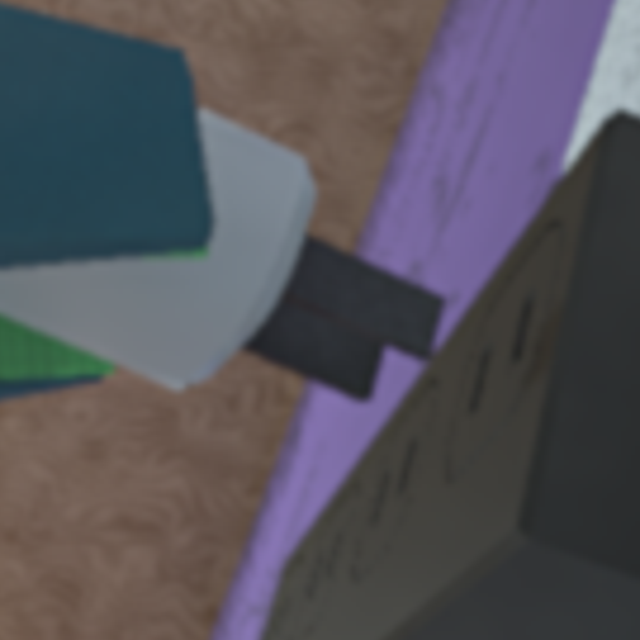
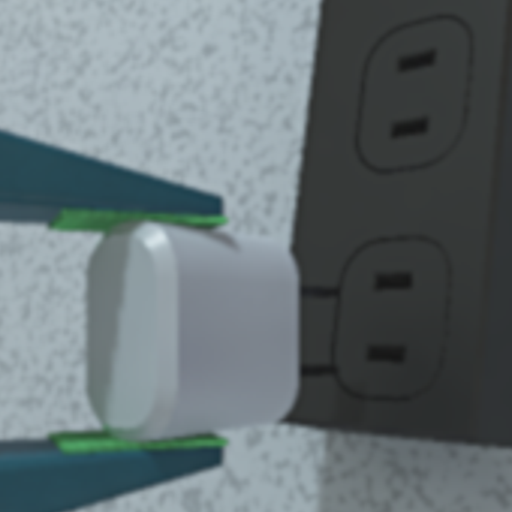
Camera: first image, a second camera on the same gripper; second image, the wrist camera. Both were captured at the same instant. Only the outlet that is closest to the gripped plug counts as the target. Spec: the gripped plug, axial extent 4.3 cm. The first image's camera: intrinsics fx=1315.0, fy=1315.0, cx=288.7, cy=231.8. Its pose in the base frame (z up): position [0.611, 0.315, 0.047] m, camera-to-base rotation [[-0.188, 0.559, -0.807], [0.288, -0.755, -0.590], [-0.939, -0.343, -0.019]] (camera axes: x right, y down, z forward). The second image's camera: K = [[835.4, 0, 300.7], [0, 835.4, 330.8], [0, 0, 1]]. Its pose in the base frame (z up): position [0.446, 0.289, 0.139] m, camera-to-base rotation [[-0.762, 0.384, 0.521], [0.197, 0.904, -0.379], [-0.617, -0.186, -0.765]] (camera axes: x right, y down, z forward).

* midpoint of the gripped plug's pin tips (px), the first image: (405,353)
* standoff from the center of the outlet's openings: 9.7 mm
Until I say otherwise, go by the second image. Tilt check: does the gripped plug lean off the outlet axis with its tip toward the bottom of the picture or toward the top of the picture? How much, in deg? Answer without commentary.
11° up
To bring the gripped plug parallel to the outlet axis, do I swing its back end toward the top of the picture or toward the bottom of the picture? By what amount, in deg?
11° up
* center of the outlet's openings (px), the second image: (388,317)
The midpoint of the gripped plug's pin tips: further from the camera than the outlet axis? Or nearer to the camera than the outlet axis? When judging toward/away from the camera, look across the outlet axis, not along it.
further
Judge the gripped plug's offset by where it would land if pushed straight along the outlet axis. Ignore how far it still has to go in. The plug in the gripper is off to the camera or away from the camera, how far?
Away from the camera, 4.5 mm.
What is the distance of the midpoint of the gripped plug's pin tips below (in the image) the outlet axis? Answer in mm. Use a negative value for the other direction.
5.7
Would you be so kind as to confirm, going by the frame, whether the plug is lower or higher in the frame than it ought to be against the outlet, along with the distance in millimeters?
Lower, 5.7 mm
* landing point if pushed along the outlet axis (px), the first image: (502,389)
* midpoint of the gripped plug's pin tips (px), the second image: (325,331)
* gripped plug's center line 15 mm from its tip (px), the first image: (262,289)
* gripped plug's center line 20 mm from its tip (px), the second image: (241,331)
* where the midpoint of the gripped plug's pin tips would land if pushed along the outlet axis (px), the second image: (358,341)
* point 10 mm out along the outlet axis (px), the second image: (355,305)
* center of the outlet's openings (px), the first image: (500,353)
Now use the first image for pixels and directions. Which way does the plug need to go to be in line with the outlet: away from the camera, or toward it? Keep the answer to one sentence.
It needs to go away from the camera.
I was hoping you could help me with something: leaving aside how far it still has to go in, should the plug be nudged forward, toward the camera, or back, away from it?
back
